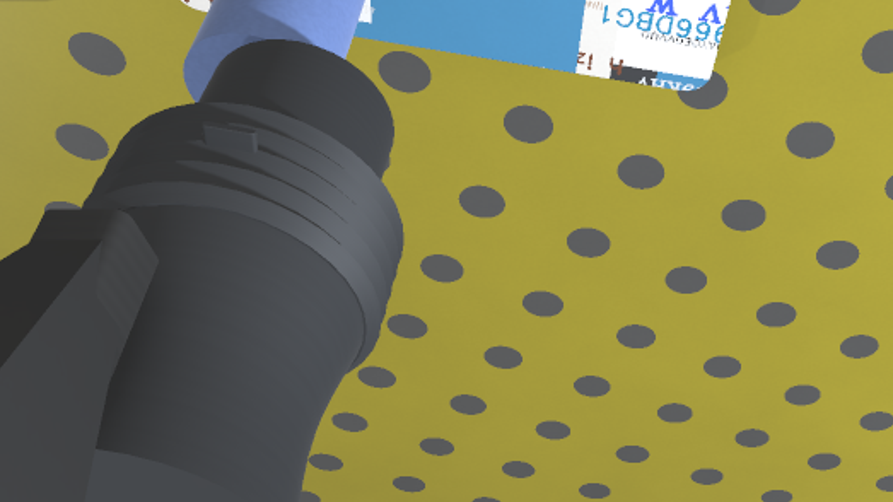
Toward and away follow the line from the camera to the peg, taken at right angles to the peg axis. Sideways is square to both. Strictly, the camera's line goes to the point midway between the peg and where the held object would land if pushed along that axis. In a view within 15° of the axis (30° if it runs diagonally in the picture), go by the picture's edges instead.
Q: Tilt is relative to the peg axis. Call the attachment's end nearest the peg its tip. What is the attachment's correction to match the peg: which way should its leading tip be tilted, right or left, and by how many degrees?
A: Left, 2 degrees
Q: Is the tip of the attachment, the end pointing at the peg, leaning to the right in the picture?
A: Yes
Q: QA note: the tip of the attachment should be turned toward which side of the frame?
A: Left
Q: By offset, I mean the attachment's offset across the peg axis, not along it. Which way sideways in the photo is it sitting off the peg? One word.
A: right
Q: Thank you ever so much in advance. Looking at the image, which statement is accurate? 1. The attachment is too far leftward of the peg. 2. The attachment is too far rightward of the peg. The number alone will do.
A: 2
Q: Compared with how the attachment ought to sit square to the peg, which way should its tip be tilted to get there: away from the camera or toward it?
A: Toward it
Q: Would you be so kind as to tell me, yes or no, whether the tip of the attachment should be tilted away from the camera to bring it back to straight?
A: No
